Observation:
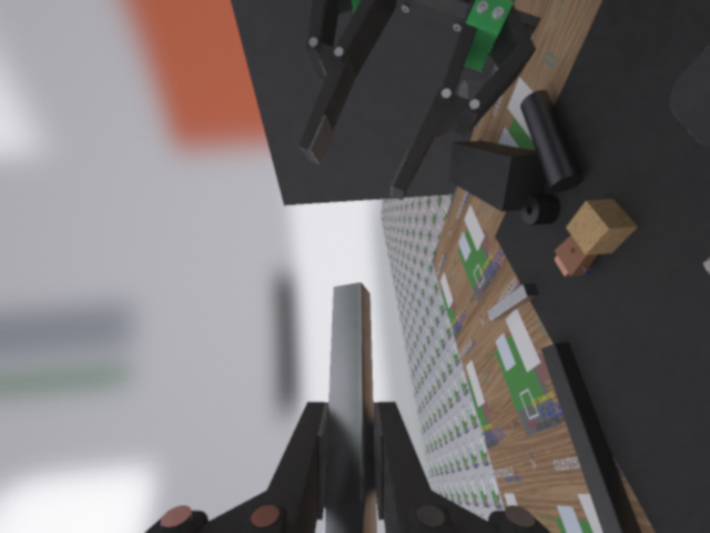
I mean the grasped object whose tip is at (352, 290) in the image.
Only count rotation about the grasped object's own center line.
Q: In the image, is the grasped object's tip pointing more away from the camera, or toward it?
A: away
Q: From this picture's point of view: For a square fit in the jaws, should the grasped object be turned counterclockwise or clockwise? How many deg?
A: 20.5° clockwise
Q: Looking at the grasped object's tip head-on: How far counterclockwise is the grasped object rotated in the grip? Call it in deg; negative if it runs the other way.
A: -20.5
